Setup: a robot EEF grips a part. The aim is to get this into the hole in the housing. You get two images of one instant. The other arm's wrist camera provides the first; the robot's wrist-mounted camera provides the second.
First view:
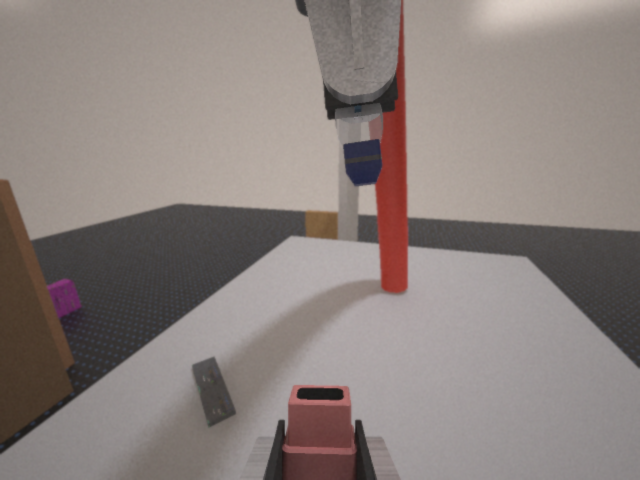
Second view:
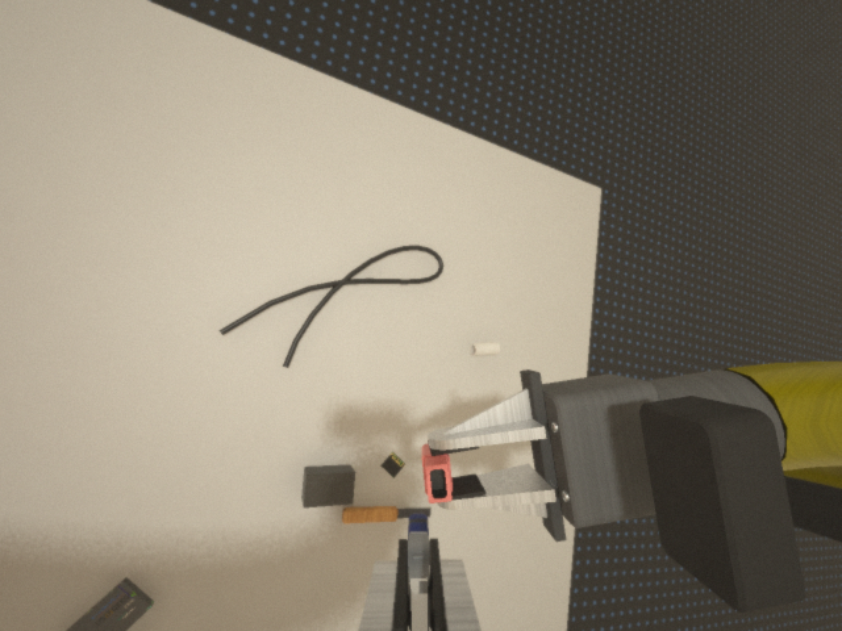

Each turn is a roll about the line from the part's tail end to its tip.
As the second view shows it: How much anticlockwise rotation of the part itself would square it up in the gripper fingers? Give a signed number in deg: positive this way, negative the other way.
0

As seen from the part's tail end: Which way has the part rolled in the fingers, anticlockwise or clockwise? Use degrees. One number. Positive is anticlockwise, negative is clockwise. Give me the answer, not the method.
0
